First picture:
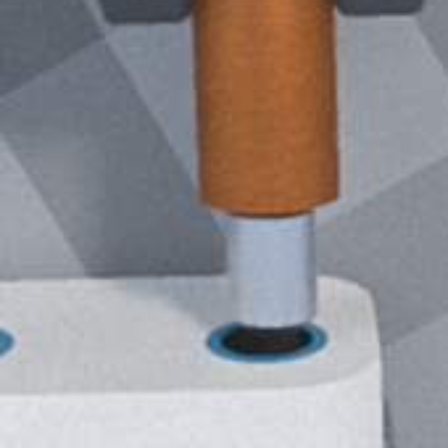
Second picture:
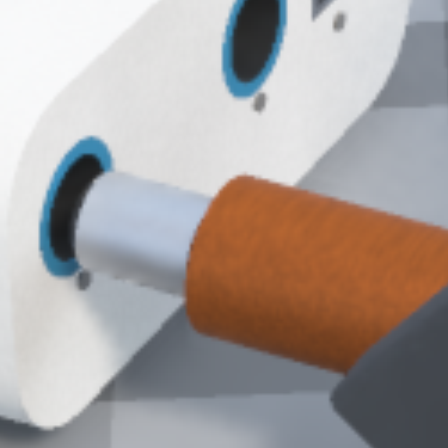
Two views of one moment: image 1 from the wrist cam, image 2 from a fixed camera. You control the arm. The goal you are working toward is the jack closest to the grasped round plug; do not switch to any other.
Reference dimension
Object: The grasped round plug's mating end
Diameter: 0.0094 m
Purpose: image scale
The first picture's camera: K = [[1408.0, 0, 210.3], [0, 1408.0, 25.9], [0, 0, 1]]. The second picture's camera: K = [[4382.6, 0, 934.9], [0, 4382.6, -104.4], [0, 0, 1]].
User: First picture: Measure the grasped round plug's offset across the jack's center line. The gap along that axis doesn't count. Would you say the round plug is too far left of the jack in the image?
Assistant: No
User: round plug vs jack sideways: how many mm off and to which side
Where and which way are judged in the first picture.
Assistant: 1 mm, right
